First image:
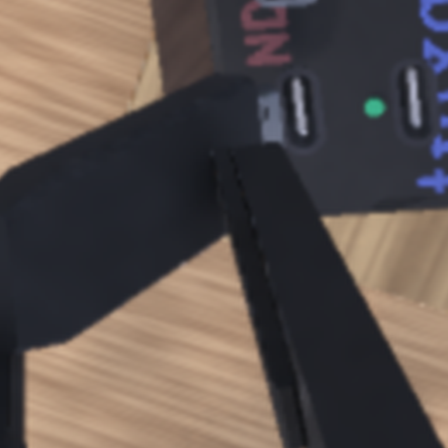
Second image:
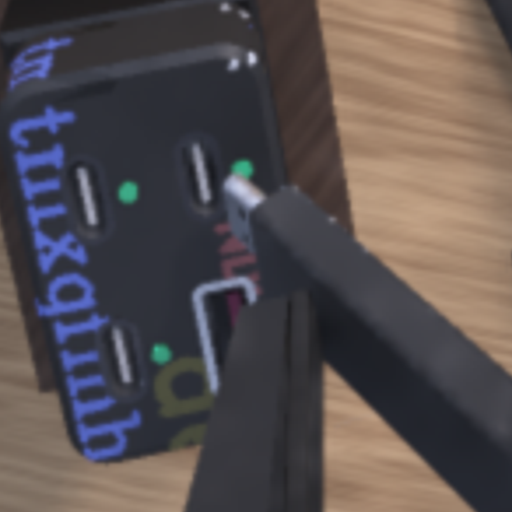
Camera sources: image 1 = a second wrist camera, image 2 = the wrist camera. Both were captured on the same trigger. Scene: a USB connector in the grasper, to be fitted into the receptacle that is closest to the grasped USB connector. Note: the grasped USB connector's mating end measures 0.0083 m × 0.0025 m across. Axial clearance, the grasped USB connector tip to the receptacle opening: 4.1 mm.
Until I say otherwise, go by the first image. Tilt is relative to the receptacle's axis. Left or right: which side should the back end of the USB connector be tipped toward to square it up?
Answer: Right
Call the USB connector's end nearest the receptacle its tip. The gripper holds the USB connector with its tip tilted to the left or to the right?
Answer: The tip is tilted to the right.
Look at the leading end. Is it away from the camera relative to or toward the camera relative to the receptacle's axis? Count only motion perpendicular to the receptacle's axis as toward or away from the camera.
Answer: Toward
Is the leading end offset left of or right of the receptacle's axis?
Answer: Left
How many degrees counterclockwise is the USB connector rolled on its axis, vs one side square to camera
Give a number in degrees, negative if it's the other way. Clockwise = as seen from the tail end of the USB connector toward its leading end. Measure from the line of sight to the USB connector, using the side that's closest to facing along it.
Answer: -29
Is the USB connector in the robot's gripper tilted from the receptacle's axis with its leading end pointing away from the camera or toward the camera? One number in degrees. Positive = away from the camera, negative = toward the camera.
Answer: 18
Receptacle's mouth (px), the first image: (300, 111)
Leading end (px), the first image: (272, 121)
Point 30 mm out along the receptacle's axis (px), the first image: (334, 298)
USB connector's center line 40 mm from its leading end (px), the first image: (41, 251)
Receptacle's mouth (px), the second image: (201, 177)
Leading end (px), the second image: (235, 202)
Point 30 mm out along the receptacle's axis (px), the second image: (211, 352)
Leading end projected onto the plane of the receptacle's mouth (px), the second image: (233, 183)
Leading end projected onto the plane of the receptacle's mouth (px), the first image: (269, 101)
